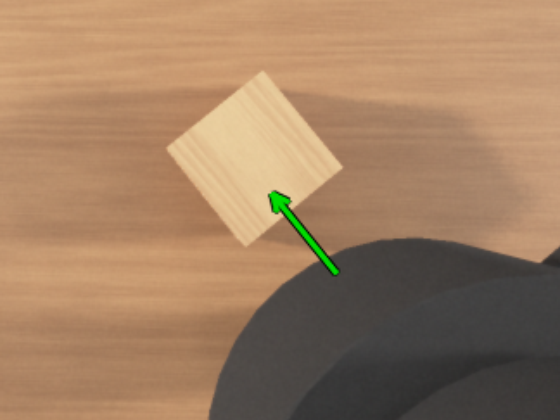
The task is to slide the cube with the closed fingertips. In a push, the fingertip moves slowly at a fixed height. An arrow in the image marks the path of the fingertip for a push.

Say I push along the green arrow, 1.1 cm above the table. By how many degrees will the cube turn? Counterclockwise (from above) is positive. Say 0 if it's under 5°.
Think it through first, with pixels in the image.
The push goes from (335, 272) to (273, 195).
In the image, it goes mostly up.
The center of mass is at (247, 158).
The push's line passes through the center of mass.
Pushing up, through the center of mass, slides it with almost no turn.
Answer: 0
